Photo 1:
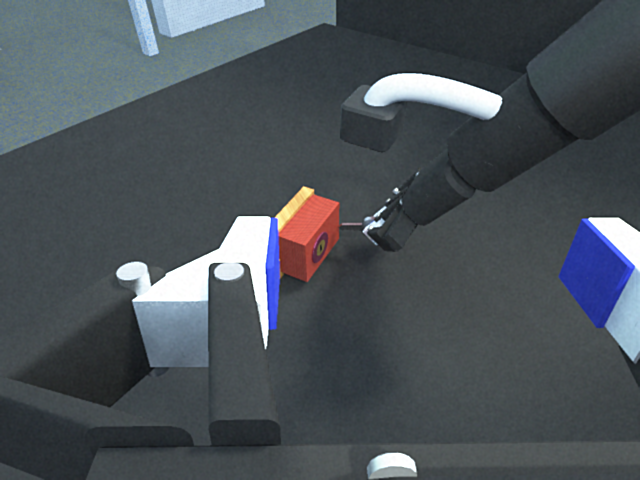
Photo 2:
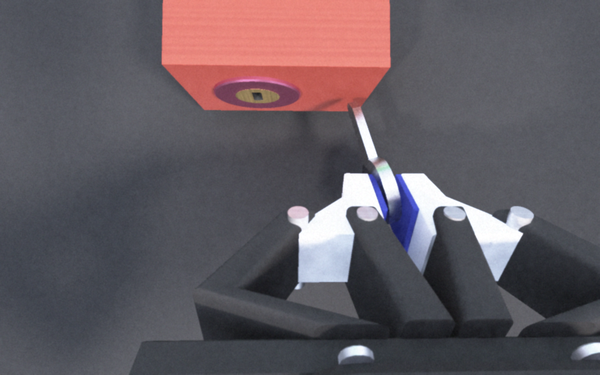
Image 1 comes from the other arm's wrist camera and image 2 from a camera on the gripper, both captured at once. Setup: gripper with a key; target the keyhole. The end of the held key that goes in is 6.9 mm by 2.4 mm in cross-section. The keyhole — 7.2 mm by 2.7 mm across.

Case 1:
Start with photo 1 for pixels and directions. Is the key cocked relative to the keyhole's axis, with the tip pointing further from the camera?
No
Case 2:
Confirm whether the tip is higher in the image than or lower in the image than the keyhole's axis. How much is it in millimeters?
Higher, 19.7 mm
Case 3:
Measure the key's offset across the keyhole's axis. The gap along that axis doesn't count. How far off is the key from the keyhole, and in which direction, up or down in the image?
19.7 mm up
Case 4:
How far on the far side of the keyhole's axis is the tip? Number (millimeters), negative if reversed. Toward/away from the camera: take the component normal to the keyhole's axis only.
19.8
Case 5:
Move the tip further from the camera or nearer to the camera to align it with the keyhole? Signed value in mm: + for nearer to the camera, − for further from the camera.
19.8
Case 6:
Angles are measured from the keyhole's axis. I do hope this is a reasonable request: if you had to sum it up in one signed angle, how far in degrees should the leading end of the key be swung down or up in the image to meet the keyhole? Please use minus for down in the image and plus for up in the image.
+17°
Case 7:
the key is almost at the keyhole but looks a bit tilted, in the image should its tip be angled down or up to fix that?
its tip should be angled up.
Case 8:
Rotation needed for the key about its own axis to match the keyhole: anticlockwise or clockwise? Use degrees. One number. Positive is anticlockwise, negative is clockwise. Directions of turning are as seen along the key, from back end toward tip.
0
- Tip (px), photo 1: (339, 227)
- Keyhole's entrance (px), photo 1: (320, 247)
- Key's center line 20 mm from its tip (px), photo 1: (363, 227)
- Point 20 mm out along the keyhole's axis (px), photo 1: (344, 256)
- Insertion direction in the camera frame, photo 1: [-0.88, -0.31, 0.37]
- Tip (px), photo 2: (351, 103)
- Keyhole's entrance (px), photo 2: (257, 96)
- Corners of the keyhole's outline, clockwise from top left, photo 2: (251, 92), (261, 92), (263, 100), (254, 100)
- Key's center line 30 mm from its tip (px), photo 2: (382, 198)
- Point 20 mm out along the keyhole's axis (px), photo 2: (257, 163)
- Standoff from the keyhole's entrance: 1.6 mm
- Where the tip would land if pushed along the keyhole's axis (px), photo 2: (351, 98)
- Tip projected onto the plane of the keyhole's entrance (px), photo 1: (337, 226)
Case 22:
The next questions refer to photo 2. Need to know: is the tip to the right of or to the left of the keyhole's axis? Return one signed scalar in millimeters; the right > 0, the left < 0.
27.9
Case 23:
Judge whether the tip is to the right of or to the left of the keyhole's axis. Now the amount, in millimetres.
Right, 27.9 mm
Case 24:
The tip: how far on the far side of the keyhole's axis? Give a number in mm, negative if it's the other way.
1.9
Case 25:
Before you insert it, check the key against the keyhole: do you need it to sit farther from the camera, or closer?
Closer
